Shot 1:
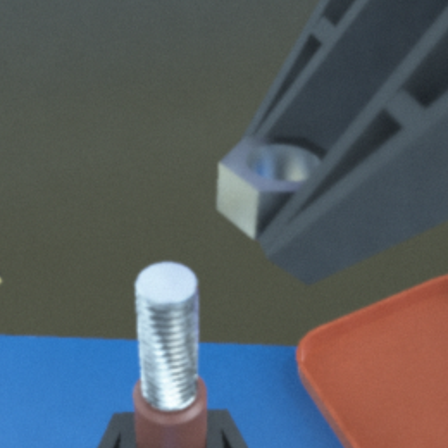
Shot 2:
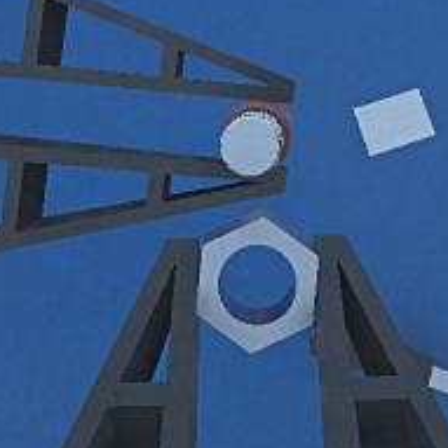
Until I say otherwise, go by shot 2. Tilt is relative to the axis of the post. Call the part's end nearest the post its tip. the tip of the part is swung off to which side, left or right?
left
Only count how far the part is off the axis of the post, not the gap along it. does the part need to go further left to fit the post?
yes
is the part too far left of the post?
no
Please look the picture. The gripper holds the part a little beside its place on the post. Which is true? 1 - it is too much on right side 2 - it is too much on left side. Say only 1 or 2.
1
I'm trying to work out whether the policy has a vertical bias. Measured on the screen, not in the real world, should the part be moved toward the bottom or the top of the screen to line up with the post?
Top
